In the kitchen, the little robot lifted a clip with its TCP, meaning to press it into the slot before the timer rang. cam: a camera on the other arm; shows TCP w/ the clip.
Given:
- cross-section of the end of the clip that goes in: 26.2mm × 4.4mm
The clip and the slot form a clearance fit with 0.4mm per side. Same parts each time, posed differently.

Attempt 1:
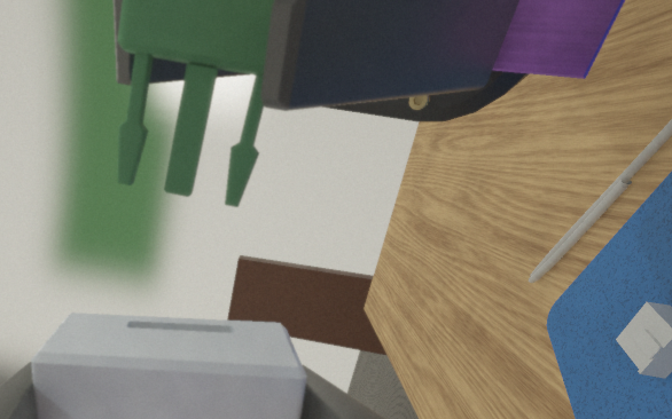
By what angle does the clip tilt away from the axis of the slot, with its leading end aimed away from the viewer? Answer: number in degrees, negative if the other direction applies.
4
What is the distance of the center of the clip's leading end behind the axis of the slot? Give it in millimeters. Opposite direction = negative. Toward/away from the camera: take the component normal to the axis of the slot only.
-17.7
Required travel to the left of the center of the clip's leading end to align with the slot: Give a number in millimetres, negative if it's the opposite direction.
-1.4
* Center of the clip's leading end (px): (178, 193)

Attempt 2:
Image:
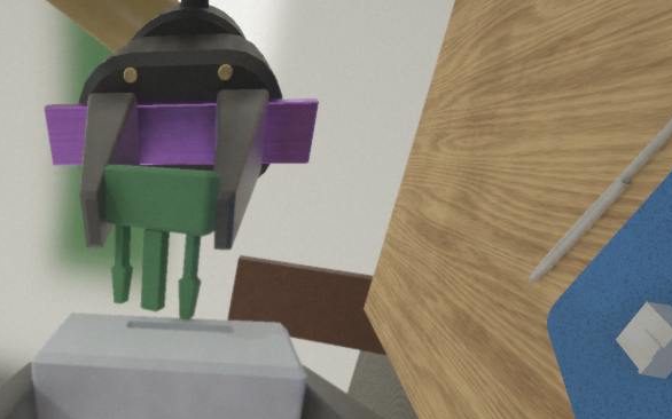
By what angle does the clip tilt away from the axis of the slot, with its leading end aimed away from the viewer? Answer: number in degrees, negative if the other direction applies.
0
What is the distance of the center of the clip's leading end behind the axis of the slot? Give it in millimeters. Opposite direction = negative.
10.6
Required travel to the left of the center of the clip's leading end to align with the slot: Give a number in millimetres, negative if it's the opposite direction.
-7.2
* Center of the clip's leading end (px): (152, 309)

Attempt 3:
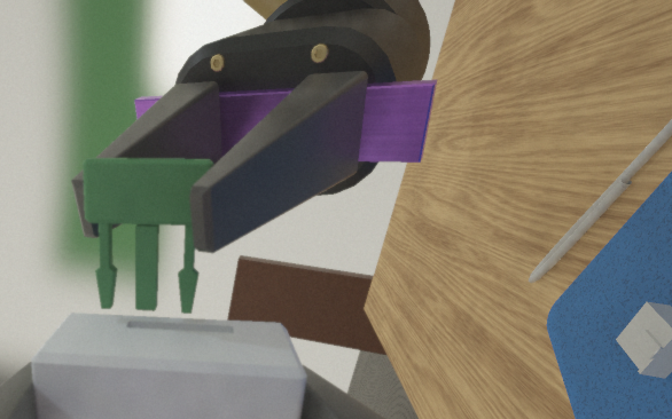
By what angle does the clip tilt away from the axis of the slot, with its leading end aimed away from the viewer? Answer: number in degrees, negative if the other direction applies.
0
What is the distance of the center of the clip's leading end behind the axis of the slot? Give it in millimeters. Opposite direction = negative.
3.9
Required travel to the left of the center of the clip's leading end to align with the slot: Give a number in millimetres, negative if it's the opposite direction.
-8.6
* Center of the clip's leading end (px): (146, 308)

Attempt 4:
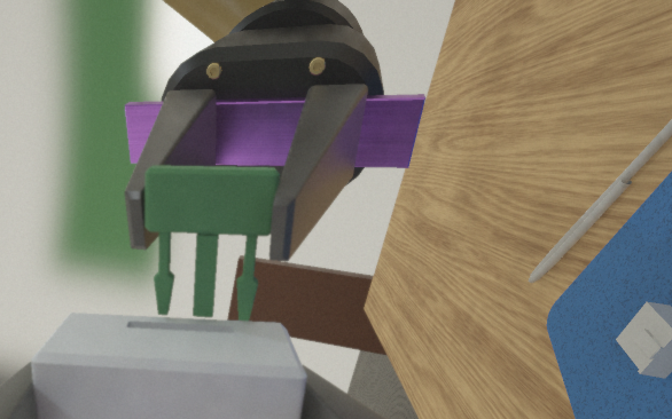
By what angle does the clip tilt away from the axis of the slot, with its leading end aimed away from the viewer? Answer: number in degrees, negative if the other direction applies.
4
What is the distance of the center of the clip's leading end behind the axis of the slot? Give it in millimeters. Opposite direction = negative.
5.4
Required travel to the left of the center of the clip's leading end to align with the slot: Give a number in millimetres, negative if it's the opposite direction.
5.9
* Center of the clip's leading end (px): (203, 314)

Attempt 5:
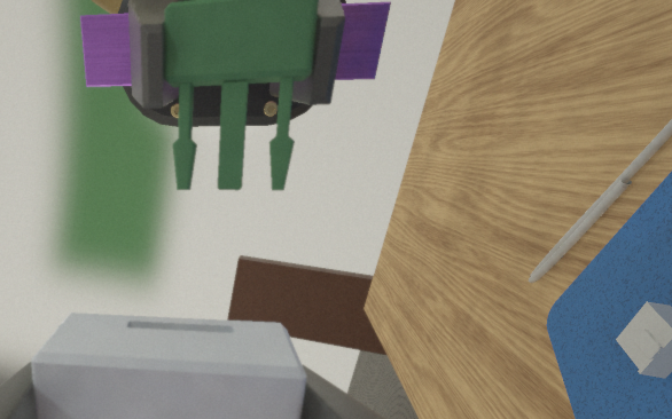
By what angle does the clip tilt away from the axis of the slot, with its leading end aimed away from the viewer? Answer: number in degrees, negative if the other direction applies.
-4
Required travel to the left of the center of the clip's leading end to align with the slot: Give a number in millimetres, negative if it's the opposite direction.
10.1
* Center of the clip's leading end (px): (229, 190)

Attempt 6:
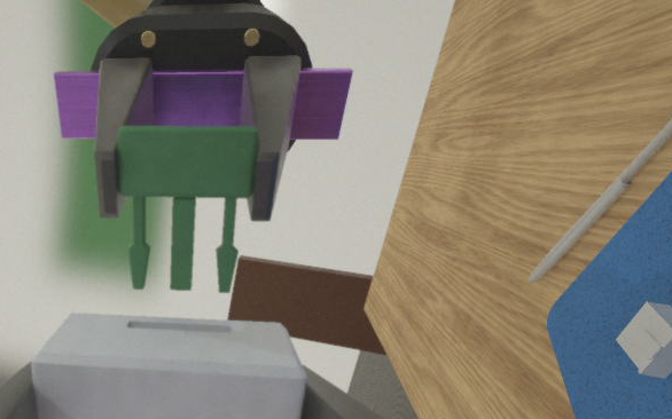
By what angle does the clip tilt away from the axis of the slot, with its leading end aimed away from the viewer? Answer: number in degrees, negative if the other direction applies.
0
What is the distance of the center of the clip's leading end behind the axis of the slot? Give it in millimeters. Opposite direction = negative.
0.0
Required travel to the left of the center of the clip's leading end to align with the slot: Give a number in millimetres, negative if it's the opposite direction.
0.0
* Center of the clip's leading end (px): (181, 288)

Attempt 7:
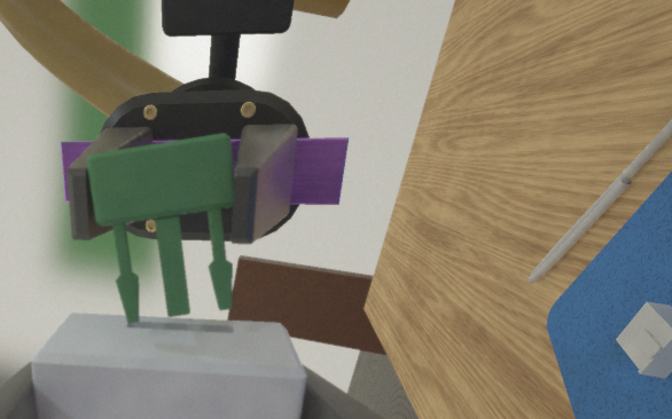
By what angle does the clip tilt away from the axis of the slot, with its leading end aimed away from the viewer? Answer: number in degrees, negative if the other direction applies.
-8
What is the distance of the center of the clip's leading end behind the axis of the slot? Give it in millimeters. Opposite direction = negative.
-10.7
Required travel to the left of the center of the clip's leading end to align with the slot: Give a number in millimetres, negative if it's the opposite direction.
-0.3
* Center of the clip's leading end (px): (178, 314)

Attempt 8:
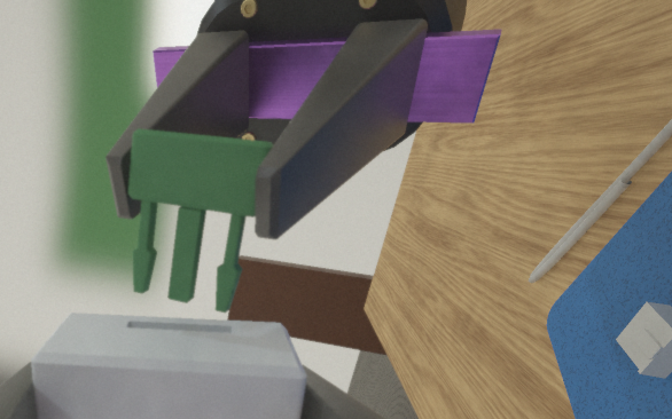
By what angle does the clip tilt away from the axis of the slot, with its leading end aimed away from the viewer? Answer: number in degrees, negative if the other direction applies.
1
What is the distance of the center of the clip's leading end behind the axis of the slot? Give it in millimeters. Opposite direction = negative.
-3.8
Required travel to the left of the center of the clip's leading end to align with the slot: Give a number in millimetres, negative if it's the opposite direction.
0.0
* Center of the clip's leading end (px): (180, 299)
